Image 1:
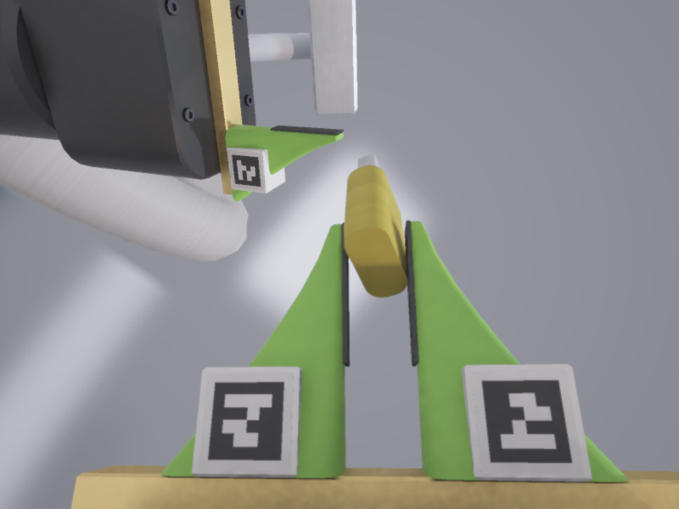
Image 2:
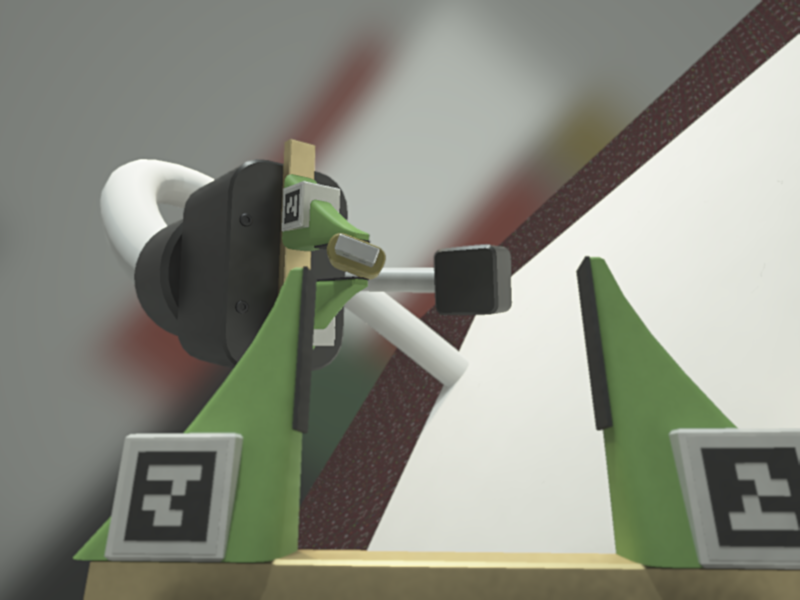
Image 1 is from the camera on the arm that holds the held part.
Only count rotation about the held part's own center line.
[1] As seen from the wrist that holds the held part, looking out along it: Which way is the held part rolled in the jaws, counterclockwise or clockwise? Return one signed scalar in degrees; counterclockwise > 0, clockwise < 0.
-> +18

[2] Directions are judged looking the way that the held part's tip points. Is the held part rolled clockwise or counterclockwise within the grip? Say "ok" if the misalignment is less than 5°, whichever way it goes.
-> counterclockwise

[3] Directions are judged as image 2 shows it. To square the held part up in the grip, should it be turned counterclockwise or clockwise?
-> counterclockwise

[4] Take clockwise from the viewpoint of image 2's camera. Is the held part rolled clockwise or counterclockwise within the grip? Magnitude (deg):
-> 18° clockwise
